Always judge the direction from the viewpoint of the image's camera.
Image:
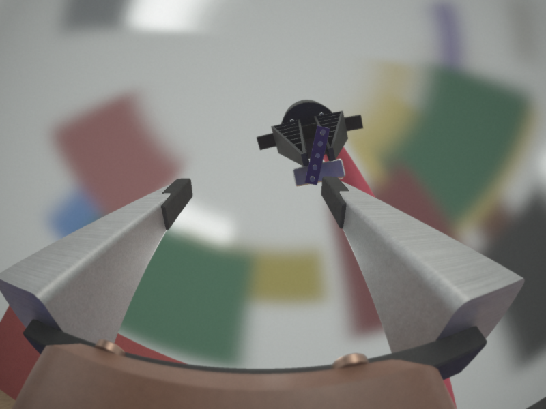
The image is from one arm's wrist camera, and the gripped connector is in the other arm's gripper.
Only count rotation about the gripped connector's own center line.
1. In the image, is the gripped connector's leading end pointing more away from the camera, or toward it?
Toward
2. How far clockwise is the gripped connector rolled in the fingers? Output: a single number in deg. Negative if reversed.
25
